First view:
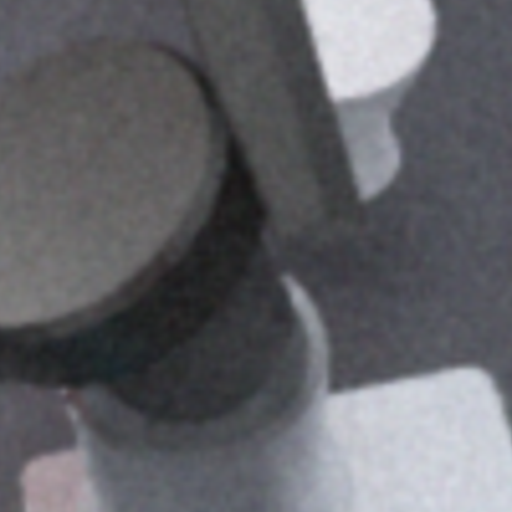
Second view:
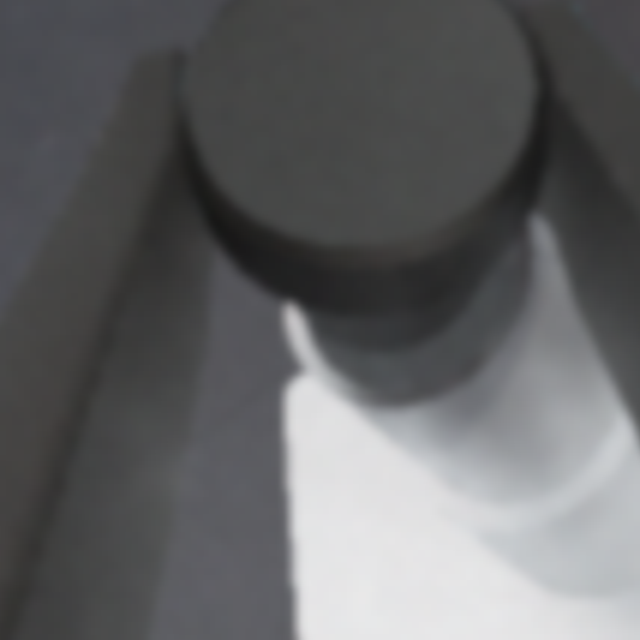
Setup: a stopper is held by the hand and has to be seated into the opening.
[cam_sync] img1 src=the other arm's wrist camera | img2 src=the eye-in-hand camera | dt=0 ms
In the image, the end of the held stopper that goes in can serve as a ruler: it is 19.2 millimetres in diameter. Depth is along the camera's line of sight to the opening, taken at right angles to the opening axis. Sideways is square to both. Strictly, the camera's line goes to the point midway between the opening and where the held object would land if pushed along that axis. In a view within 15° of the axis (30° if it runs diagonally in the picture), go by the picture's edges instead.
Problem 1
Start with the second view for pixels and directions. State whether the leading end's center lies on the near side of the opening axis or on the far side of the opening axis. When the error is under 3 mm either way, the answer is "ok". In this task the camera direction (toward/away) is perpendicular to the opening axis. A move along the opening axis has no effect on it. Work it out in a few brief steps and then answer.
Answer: The second view: leading end at [382, 251], opening at [407, 270]
The first view: leading end at [200, 334], opening at [193, 354]
Let g be the gap along the axis, d the offset away from the second view's camera, and s the offset to the right in the second view
s ≈ -0.4 mm
In the second view it looks 2.5 mm out along the axis: 0.56 g + 0.83 d = 2.5
In the first view it looks 1.5 mm out along the axis: 0.58 g - 0.65 d - 0.5 s = 1.5
Solving: g = 3.2 mm, d = 0.9 mm
So: ok
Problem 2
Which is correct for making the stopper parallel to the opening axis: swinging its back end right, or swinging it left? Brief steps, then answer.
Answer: Leading end at [382, 251]
20 mm back along its center line: [366, 119]
If it were straight, that would be at [271, 140]
The difference has a component of 81.3 px right
At about 13.83 px/mm, that's 81.3 / 13.83 = 5.9 mm
Its back end leans asin(5.9 / 20) = 17° that way, so its leading end points left
So: Left
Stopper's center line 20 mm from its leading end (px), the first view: [85, 209]
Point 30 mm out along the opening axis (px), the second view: [237, 98]
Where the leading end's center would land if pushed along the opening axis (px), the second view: [398, 267]
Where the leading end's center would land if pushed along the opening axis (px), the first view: [203, 356]
